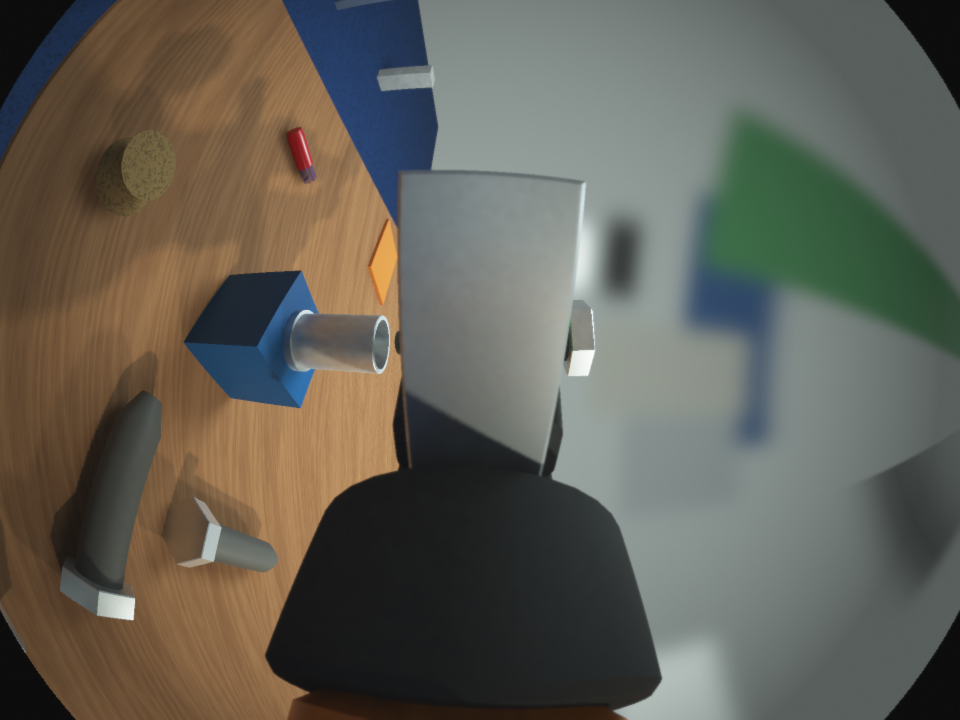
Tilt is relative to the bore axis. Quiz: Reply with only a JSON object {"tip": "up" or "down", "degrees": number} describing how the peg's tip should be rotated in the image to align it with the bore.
{"tip": "up", "degrees": 5.1}
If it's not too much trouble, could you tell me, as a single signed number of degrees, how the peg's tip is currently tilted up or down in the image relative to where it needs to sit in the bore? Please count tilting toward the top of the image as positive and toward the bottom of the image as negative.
-5.1°
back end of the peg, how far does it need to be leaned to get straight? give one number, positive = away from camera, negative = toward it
+5.0°
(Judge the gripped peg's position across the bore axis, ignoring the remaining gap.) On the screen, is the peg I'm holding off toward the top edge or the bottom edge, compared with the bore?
top
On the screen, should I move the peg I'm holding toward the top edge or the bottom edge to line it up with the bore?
bottom
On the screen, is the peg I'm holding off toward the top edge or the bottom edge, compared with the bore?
top
